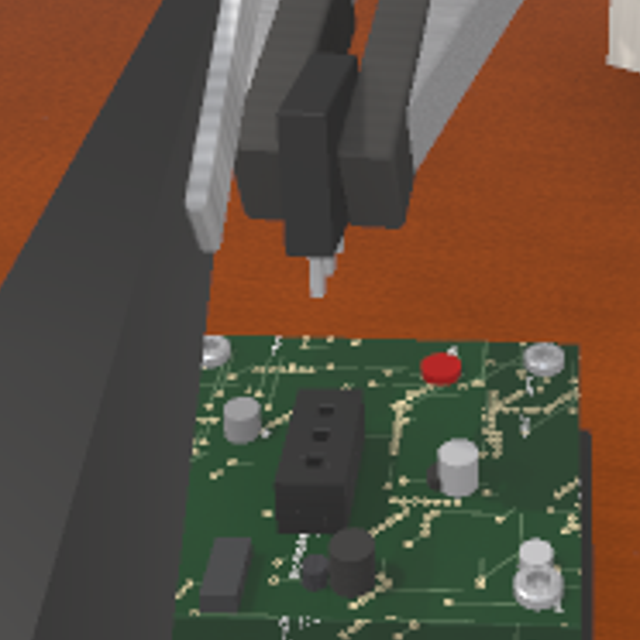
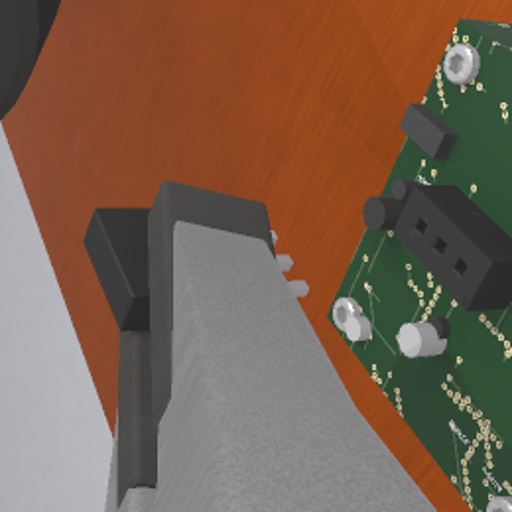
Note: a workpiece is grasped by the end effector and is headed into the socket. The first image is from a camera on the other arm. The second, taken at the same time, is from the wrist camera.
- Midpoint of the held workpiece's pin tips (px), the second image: (289, 262)
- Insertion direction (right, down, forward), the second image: [0.89, 0.00, 0.45]
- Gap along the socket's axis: 26.6 mm
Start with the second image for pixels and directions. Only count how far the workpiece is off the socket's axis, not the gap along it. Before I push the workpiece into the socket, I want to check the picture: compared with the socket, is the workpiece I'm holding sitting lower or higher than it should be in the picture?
lower
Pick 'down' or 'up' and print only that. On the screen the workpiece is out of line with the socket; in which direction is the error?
down
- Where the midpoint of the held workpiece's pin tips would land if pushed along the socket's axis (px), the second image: (433, 256)
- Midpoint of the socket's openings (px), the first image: (320, 434)
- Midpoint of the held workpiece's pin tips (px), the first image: (328, 271)
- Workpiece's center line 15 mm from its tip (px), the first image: (322, 172)
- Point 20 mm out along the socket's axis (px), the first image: (314, 312)
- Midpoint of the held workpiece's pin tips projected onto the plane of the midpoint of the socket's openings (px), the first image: (335, 434)
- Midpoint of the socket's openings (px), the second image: (439, 246)
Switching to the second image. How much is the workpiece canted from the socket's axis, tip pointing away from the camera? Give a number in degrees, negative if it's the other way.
0
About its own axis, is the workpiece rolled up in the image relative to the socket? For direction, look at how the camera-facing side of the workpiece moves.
No
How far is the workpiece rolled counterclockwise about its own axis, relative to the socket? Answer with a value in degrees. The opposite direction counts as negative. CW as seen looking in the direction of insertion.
-6
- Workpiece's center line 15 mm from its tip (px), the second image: (195, 265)
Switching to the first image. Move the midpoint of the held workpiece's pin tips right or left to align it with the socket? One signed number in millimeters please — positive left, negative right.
+2.0
